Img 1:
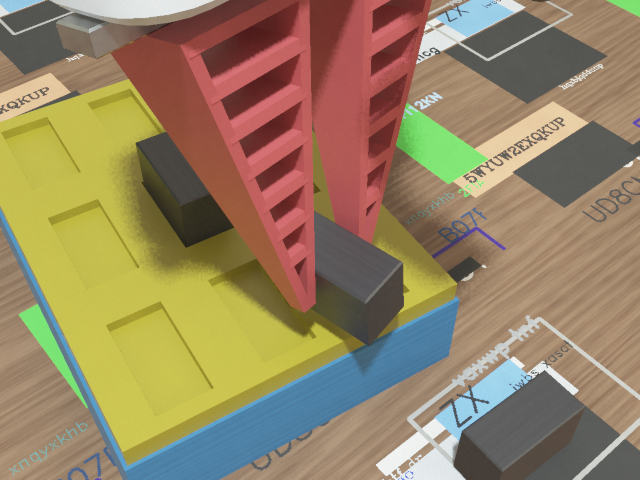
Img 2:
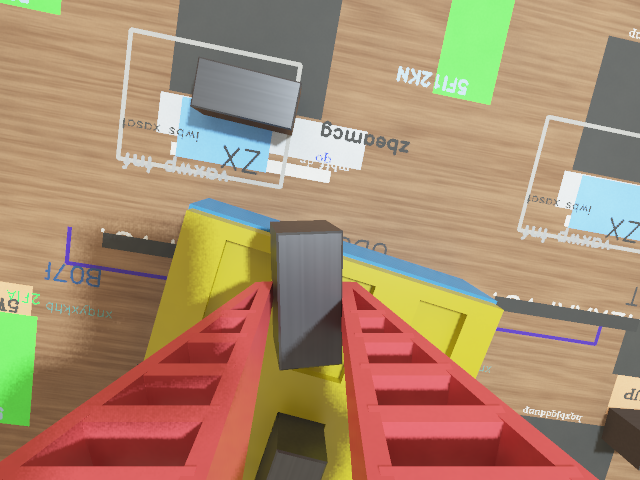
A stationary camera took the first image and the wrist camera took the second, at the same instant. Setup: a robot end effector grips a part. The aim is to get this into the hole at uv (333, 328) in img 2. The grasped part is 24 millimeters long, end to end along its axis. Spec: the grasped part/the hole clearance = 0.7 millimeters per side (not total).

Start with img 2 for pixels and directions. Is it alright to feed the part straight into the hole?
No. Tilt the part's back end 7° left, pivoting on its leading end. Turn it 19° clockwise, as seen from its back end. Move the part 9 mm right and 24 mm to the far side. Then push it straight in.
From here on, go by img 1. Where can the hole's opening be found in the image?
(260, 307)
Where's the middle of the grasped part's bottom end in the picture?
(338, 296)
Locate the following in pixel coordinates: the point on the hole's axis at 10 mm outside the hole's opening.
(259, 287)
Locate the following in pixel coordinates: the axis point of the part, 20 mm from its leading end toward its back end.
(333, 257)
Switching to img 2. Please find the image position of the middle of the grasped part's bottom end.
(298, 278)
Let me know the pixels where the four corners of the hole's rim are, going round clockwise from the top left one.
(325, 270), (376, 286), (340, 383), (291, 370)
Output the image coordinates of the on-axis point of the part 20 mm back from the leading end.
(308, 298)
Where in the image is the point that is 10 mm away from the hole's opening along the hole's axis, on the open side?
(336, 340)
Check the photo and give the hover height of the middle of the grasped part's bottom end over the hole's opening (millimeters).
11 mm
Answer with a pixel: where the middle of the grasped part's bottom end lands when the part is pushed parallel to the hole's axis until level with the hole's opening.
(298, 270)
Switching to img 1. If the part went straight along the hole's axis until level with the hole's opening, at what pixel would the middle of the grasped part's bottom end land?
(337, 319)
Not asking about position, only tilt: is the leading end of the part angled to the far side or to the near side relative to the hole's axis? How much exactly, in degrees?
far side, 5°
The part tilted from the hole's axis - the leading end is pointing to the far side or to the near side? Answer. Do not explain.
far side
